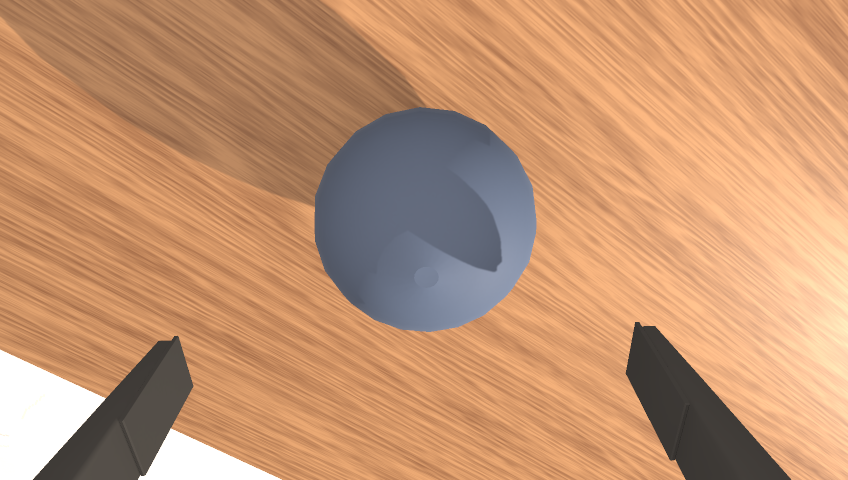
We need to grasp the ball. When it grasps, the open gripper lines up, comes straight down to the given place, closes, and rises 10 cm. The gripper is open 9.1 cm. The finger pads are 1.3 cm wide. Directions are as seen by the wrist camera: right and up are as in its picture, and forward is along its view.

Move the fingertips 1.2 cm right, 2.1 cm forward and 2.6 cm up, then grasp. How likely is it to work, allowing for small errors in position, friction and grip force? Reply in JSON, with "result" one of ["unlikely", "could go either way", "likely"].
{"result": "likely"}

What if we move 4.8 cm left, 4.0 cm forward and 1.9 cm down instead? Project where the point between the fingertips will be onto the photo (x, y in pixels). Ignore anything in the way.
(239, 390)

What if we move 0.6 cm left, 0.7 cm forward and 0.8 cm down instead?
(381, 384)

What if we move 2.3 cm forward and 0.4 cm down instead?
(410, 349)
